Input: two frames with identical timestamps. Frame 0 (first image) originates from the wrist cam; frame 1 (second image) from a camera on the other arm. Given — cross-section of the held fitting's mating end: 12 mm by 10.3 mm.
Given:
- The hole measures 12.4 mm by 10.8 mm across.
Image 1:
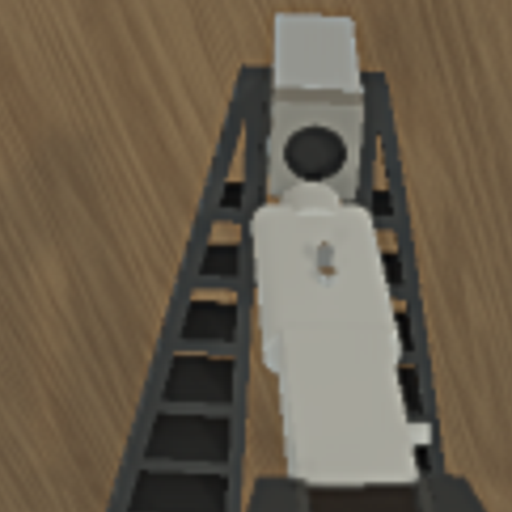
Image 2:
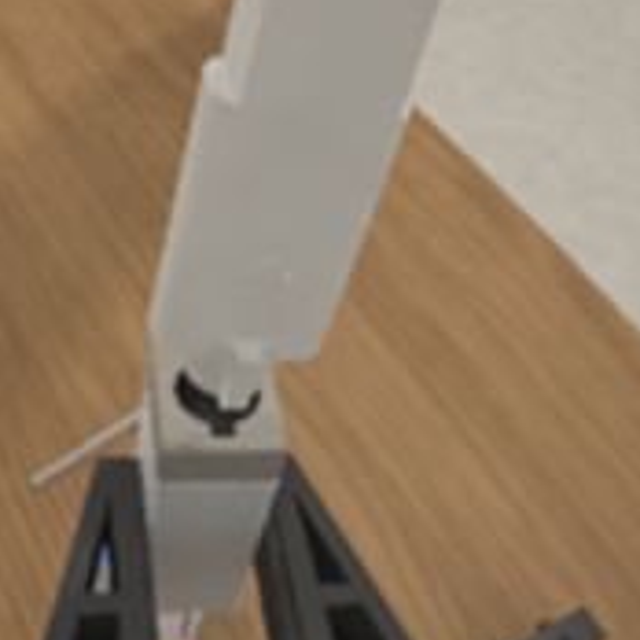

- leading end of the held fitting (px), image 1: (309, 207)
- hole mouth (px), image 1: (315, 153)
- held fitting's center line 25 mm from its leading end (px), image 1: (323, 299)
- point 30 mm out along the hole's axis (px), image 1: (319, 251)
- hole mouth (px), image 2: (217, 391)
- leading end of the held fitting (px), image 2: (225, 362)
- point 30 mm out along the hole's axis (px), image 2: (253, 198)
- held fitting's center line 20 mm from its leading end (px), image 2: (267, 231)
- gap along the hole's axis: 10.1 mm
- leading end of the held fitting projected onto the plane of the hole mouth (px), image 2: (214, 419)
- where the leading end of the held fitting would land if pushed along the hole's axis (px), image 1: (308, 176)
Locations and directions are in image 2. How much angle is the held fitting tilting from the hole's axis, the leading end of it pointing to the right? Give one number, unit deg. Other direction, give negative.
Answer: -5
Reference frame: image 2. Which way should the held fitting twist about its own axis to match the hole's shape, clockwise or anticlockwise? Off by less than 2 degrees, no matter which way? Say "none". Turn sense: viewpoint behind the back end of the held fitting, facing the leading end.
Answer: none
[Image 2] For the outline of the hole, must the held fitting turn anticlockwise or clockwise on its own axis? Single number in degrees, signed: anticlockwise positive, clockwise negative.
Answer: 0
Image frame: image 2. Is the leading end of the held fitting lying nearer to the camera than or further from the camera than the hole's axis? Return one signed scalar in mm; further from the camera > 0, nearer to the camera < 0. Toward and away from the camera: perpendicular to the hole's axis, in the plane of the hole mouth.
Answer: -4.5
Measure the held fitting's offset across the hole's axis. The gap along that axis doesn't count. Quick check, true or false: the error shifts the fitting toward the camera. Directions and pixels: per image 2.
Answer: True
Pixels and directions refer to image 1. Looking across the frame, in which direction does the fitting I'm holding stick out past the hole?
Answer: To the left.
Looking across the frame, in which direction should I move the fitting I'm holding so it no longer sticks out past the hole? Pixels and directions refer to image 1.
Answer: To the right.
